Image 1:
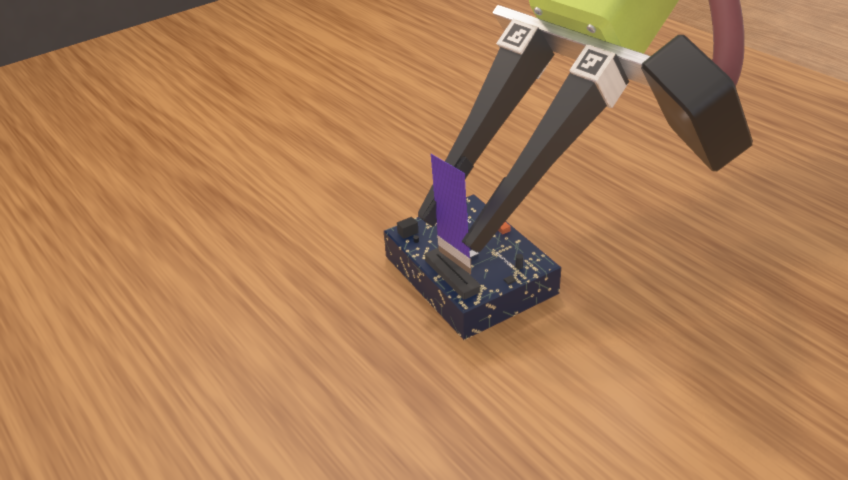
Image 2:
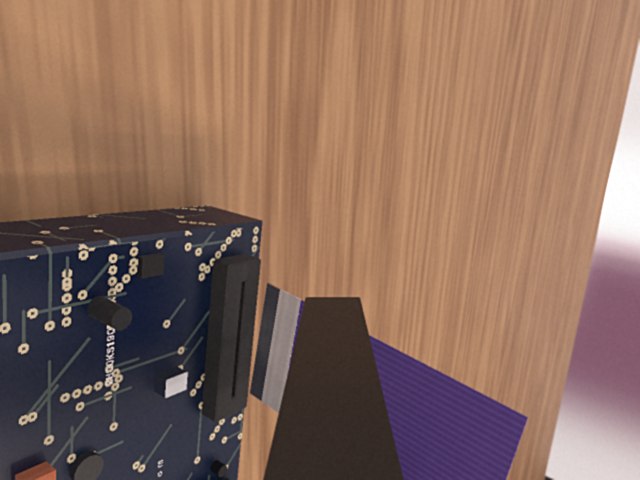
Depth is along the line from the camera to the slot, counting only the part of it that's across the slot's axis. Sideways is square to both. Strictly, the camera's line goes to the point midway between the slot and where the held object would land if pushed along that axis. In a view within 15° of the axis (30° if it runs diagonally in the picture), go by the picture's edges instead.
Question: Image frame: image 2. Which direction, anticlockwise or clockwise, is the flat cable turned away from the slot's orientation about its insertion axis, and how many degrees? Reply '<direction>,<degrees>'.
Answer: anticlockwise,2.6

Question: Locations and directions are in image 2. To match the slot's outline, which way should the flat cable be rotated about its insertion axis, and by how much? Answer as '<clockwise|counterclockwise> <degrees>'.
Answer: clockwise 2.6

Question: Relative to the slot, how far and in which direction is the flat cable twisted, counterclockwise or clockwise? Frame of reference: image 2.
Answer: It's twisted 2.6° counterclockwise.

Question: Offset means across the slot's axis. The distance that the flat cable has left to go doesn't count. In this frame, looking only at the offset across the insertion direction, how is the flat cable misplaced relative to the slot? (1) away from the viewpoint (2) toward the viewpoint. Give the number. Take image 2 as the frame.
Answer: 2

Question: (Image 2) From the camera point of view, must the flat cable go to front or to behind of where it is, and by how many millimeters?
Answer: To behind, 1.5 mm

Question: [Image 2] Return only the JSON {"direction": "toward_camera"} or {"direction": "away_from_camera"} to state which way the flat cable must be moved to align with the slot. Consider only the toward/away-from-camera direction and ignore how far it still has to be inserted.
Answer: {"direction": "away_from_camera"}

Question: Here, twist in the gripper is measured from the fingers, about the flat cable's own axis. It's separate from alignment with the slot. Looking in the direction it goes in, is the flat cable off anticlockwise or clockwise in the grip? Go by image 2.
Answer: clockwise

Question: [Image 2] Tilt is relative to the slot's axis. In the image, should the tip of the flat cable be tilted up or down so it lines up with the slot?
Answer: down

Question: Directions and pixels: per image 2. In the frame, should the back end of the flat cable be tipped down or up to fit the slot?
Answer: up

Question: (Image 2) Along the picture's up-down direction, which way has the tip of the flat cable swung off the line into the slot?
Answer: Upward

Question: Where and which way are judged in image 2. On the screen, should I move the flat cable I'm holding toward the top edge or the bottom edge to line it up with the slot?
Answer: bottom
